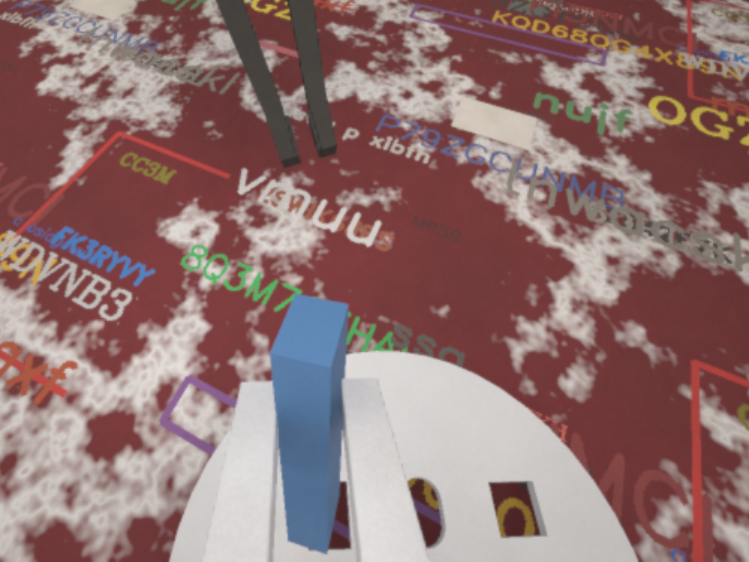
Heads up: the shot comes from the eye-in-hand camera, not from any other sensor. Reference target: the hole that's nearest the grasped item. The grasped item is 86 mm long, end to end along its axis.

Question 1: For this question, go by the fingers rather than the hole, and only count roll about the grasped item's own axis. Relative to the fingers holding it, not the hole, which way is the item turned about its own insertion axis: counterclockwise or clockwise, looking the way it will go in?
Clockwise
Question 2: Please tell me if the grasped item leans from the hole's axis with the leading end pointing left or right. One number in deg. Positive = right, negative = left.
0
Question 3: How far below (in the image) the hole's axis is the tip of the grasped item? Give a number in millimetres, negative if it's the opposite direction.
1
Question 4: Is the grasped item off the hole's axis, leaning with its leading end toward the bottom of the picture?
Yes
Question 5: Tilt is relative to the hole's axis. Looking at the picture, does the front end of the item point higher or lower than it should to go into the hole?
lower
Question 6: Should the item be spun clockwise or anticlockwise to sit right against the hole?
anticlockwise
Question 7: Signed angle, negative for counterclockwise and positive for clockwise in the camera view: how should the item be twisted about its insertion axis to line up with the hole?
-17°
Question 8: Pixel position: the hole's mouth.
(328, 514)
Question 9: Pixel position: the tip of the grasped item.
(314, 517)
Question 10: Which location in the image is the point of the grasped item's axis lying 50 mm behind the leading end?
(313, 427)
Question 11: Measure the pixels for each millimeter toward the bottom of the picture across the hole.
3.8
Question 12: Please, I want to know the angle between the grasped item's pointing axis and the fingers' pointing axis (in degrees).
81°
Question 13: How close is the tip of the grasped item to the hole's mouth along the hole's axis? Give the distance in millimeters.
Hard to tell from nearly end-on: roughly 0 to 8 mm. A side view would help.
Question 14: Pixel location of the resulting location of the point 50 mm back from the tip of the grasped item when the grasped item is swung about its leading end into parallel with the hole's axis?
(315, 521)
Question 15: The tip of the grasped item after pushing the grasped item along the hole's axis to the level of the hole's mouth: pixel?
(314, 516)
